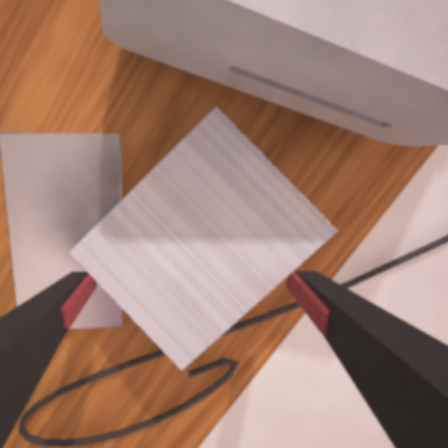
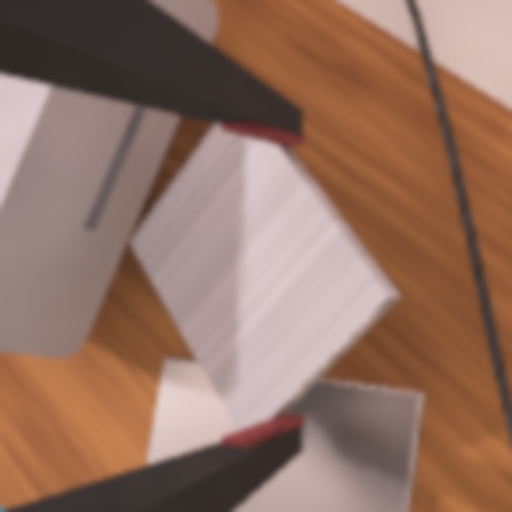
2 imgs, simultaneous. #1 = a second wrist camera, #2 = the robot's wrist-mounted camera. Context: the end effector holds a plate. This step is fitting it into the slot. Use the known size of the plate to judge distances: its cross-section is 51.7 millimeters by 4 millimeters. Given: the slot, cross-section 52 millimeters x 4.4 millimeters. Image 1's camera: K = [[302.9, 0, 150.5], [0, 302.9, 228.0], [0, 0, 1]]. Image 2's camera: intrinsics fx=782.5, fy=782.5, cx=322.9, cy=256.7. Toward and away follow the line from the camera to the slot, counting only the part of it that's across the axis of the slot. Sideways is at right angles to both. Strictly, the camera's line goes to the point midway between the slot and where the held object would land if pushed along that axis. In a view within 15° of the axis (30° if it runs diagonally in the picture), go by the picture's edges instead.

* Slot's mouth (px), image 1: [311, 98]
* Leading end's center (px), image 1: [274, 169]
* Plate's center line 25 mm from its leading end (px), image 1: [214, 226]
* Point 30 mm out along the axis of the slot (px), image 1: [273, 198]
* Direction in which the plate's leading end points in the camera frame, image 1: [0.72, -0.69, -0.09]
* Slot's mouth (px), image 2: [127, 139]
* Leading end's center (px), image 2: [186, 171]
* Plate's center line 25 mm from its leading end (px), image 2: [233, 243]
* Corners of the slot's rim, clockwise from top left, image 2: [160, 45], [170, 52], [94, 232], [83, 228]
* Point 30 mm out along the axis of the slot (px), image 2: [212, 170]
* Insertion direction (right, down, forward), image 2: [-0.82, -0.33, 0.47]
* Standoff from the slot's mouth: 22 mm
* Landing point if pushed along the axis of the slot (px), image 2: [126, 149]
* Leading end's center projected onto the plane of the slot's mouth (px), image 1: [302, 96]
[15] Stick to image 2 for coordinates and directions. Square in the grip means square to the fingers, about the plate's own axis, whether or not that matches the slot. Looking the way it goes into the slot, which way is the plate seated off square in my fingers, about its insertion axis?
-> Clockwise
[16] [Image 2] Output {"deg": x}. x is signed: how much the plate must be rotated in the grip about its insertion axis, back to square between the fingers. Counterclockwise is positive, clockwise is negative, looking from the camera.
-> {"deg": 3}
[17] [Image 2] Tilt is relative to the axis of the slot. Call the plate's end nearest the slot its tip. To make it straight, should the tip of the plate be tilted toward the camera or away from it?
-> The tip should be tilted 3° toward the camera.
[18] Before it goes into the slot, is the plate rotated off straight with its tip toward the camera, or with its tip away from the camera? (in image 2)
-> It's rotated with its tip away from the camera.
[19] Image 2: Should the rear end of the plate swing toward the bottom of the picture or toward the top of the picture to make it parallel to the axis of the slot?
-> Up
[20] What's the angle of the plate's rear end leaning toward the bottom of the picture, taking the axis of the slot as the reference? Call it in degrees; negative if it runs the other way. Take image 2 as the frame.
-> 29
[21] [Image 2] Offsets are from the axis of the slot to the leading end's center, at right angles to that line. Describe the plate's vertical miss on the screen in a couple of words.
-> Too far down
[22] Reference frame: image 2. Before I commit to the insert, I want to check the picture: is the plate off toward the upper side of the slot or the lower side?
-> It's off toward the lower side in the picture.
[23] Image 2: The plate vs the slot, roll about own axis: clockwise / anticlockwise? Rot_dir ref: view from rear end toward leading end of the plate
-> Anticlockwise
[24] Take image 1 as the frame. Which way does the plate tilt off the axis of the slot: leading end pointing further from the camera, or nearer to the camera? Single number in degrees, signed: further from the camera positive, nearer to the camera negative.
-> 15
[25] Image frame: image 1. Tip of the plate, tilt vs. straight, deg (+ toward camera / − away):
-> -15°
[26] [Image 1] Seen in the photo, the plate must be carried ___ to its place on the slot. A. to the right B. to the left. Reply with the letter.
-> A
